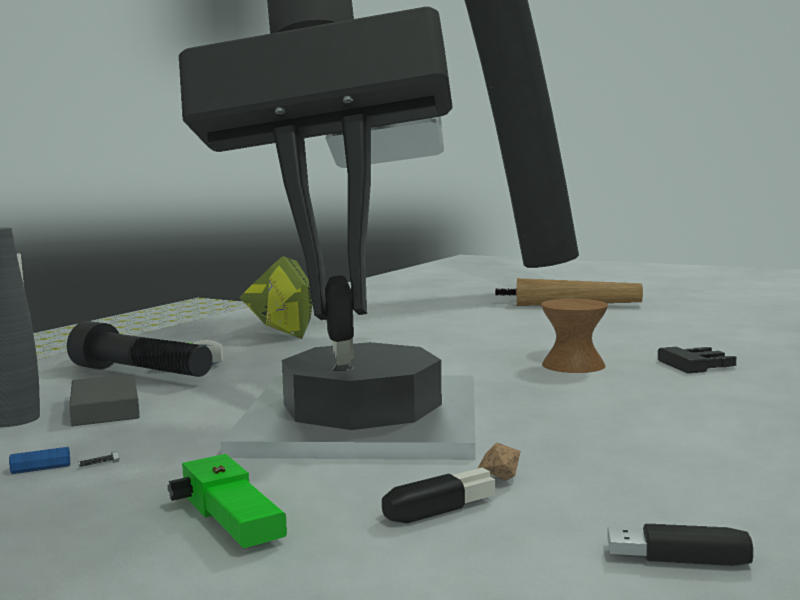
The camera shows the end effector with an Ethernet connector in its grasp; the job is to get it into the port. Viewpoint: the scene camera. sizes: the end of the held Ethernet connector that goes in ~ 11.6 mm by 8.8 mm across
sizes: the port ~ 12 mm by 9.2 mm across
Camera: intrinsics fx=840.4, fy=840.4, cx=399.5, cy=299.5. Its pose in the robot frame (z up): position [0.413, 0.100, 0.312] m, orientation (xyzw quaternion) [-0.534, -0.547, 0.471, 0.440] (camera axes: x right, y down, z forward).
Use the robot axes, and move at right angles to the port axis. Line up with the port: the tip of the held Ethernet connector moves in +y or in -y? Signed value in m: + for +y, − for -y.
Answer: -0.0002

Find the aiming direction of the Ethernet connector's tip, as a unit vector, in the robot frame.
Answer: [-0.40, -0.04, -0.92]

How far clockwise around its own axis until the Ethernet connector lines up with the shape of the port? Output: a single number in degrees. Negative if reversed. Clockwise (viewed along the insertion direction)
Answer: 19

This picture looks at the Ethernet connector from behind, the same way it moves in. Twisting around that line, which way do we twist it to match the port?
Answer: Clockwise.

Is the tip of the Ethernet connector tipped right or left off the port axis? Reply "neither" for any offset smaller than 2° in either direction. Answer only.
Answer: neither

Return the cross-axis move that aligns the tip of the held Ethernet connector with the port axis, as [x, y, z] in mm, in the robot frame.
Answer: [1.8, -0.2, 0.0]

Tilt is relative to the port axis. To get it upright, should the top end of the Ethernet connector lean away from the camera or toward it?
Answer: away

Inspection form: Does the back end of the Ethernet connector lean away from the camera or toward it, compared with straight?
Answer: The back end leans 24° toward the camera.

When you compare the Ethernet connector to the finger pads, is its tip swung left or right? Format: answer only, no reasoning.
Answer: Left
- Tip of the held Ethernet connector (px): (341,358)
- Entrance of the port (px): (341,367)
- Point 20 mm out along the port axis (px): (339,328)
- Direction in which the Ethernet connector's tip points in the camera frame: [0.00, 0.83, 0.55]
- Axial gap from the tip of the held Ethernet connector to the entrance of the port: 0.0044 m
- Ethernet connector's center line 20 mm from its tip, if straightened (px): (340,318)
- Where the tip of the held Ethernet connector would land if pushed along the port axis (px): (342,366)
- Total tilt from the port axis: 24°
